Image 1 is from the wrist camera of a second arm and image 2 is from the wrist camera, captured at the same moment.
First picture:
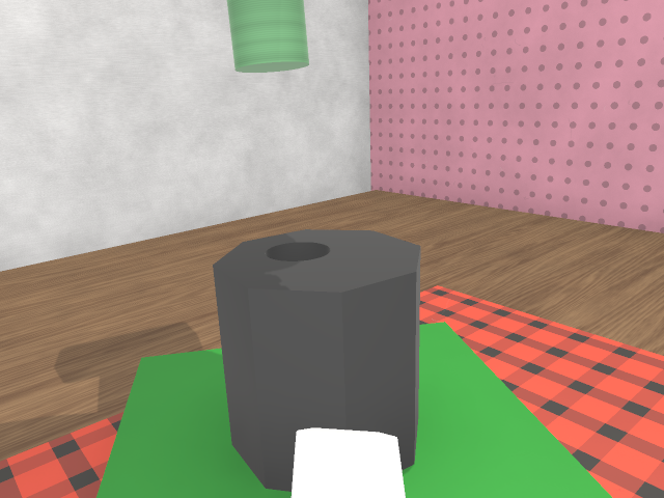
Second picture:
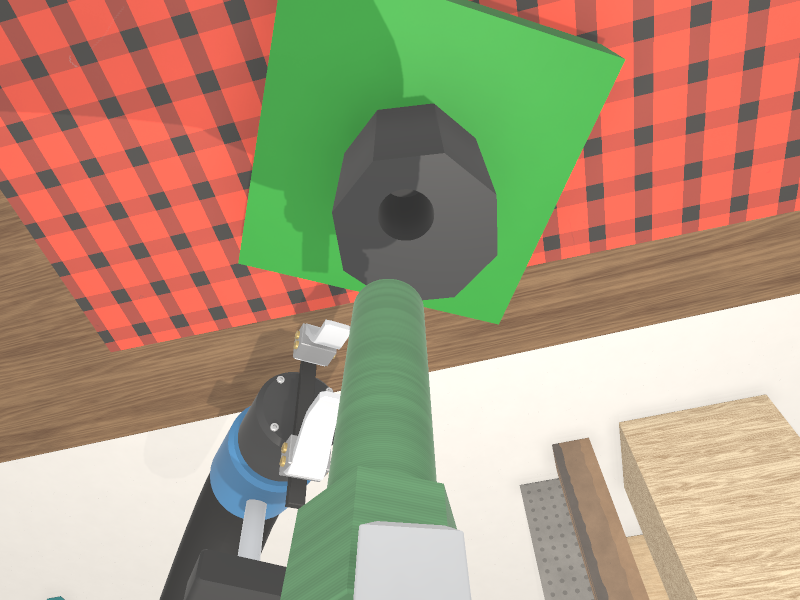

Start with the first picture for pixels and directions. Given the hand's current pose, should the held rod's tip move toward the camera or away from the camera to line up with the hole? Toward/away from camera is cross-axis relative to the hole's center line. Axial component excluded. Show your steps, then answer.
The first picture: tip at (272, 67), hole at (298, 251)
The second picture: tip at (388, 310), hole at (406, 215)
Let g be the gap along the axis, d the offset away from the first picture's camera, and s the offset to the right in the first picture
s ≈ -4.9 mm
In the first picture it looks 59.8 mm out along the axis: 0.96 g + 0.29 d = 59.8
In the second picture it looks 31.6 mm out along the axis: 0.43 g - 0.82 d + 0.37 s = 31.6
Solving: g = 64.4 mm, d = -7.0 mm
Final answer: away
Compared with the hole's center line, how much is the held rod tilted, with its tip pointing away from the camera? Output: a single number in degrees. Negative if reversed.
-5
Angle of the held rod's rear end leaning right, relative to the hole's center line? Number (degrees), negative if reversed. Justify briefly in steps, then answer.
Tip at (272, 67)
10 mm back along its center line: (269, 34)
If it were straight, that would be at (270, 34)
The difference has a component of 1.3 px left
At about 3.15 px/mm, that's 1.3 / 3.15 = 0.4 mm
Its rear end leans asin(0.4 / 10) = 2° that way, so its tip points right
Final answer: -2
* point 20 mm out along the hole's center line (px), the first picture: (294, 198)
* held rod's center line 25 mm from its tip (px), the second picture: (387, 351)
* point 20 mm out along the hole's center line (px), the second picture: (406, 237)
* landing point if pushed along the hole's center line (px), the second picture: (389, 224)
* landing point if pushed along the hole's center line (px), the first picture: (284, 257)
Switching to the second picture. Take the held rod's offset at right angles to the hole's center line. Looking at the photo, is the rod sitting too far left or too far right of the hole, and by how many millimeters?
Too far left, 7.1 mm
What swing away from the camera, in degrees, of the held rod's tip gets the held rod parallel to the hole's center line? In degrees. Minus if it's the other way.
-5
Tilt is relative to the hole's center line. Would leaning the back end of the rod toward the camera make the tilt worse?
Yes
